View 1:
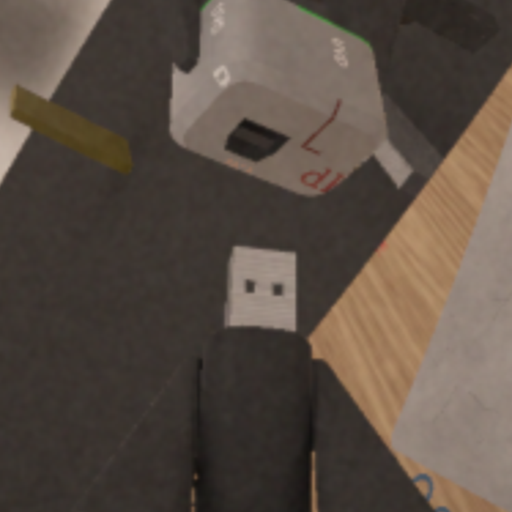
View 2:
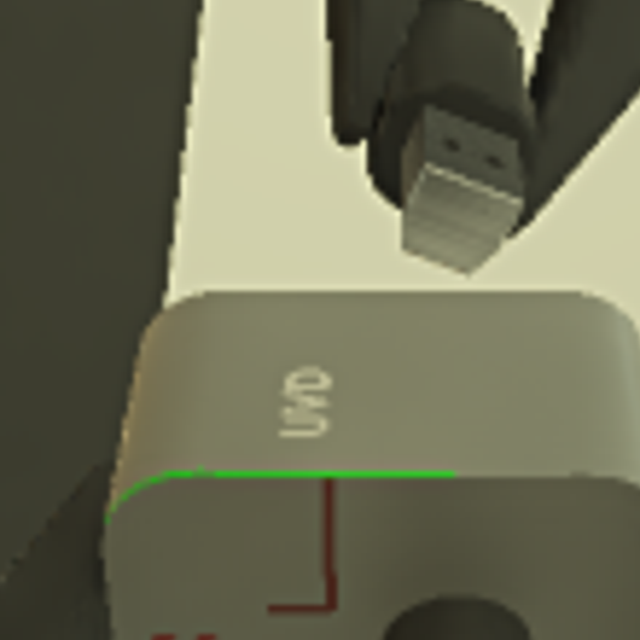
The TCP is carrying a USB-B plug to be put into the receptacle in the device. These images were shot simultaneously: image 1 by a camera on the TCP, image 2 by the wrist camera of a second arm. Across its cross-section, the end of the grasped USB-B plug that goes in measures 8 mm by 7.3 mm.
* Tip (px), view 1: (259, 261)
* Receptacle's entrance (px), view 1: (253, 142)
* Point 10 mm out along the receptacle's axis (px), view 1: (256, 194)
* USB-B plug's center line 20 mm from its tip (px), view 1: (255, 404)
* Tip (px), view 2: (455, 225)
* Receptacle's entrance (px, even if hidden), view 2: (447, 436)
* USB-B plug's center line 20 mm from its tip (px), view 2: (450, 121)
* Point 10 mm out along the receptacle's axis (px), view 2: (443, 346)
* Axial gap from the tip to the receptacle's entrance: 23 mm
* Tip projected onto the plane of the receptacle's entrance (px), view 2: (466, 413)
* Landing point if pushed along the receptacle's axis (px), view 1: (254, 132)

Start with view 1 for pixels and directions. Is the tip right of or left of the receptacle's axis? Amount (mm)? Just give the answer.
0 mm

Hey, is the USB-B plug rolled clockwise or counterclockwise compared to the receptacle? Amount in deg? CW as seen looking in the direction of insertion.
23° counterclockwise

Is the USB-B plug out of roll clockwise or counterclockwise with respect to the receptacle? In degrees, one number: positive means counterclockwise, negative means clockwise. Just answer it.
+23

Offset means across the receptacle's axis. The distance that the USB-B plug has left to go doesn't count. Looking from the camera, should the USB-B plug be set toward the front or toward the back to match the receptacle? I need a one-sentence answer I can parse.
It should be set toward the back.

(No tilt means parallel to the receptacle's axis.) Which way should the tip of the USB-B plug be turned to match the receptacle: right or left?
Left

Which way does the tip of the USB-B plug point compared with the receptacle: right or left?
Right

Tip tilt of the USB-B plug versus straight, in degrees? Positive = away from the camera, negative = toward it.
-5°

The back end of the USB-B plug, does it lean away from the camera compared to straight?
Yes

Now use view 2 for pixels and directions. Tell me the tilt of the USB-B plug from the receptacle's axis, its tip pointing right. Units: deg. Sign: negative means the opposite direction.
0
